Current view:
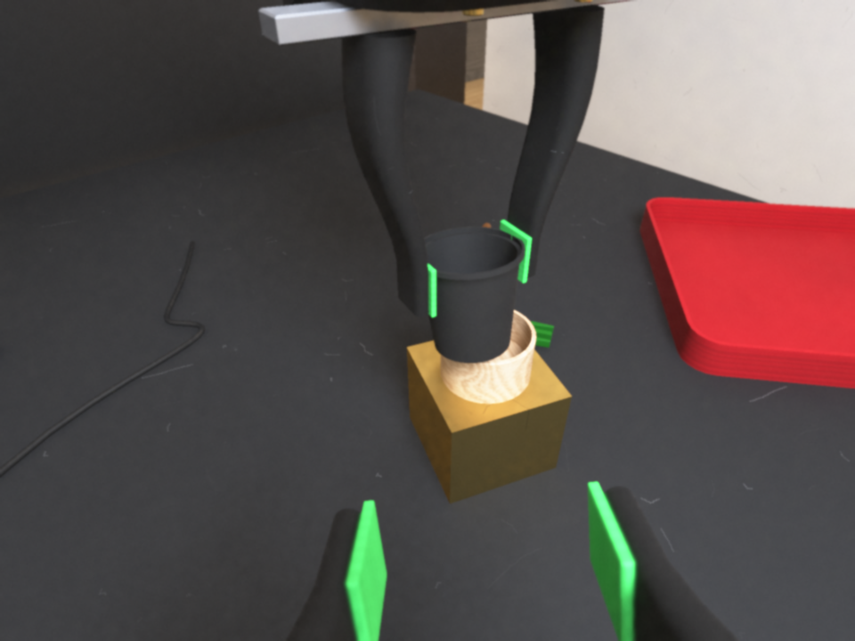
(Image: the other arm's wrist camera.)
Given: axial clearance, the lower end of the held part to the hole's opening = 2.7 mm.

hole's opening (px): (488, 331)
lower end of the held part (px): (472, 340)
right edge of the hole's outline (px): (532, 334)
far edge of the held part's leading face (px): (474, 320)
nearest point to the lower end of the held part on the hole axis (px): (488, 326)
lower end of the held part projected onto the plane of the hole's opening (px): (471, 345)

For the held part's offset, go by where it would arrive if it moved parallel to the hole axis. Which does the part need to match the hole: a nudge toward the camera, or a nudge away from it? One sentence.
It needs a nudge away from the camera.

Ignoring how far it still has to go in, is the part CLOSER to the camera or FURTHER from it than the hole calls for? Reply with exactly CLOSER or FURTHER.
CLOSER

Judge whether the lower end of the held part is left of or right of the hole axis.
left

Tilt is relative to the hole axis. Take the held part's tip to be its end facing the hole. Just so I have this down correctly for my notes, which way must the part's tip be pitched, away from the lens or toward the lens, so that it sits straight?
Away

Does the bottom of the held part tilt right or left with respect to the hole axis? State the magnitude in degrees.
right, 5°

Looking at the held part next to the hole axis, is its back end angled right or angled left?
left
